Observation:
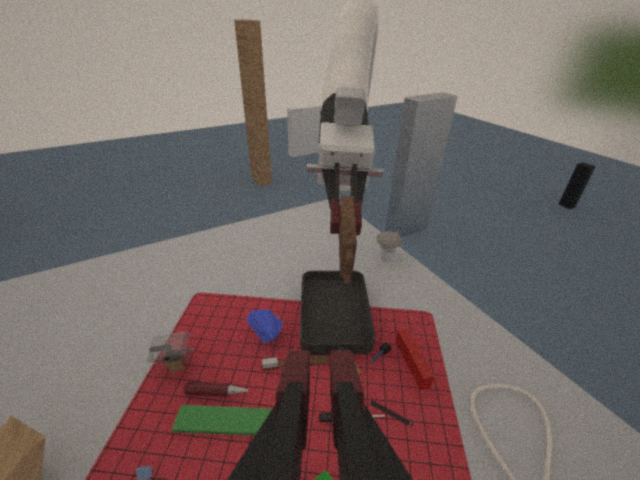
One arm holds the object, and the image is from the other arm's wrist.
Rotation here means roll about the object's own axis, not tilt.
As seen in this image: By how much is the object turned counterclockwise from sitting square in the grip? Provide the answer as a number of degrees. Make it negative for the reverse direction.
2.4

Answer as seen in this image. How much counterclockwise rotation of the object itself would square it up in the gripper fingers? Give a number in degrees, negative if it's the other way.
-2.4
